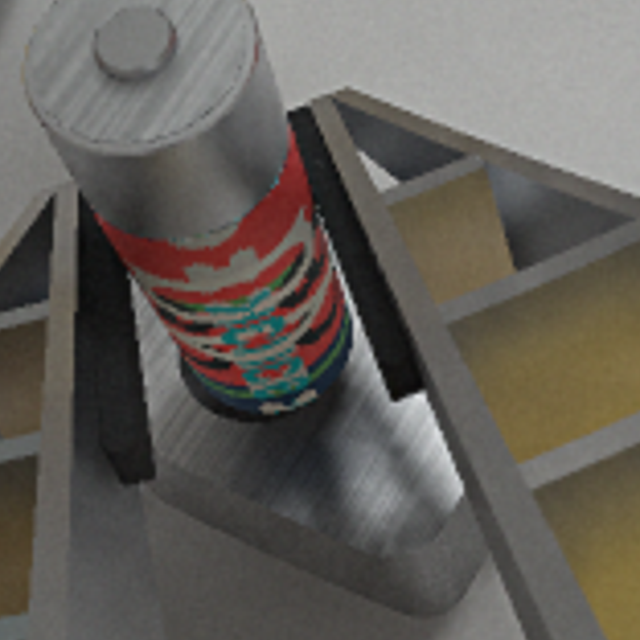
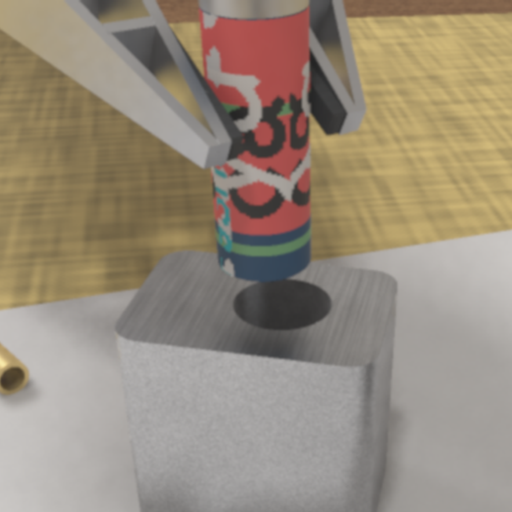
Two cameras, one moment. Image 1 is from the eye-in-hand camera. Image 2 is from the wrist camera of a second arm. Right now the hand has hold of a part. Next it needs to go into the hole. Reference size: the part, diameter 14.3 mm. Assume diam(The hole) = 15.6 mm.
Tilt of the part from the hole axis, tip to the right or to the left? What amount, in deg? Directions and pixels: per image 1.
left, 1°
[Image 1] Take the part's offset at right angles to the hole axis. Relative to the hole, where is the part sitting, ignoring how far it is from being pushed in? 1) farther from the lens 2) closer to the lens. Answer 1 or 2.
2
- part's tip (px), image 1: [271, 340]
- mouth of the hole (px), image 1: [261, 347]
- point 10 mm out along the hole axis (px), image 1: [241, 310]
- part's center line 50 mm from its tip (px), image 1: [137, 49]
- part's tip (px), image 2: [264, 260]
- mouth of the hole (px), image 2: [282, 303]
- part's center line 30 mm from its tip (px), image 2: [256, 65]
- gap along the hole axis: 7 mm
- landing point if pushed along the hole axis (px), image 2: [265, 299]
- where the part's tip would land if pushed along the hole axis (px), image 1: [284, 364]
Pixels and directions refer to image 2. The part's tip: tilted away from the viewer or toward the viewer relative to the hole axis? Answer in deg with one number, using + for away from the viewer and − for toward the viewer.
0
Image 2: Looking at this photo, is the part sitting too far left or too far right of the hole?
It's sitting too far left.
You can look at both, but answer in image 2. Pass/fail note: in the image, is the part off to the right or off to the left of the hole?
Off to the left
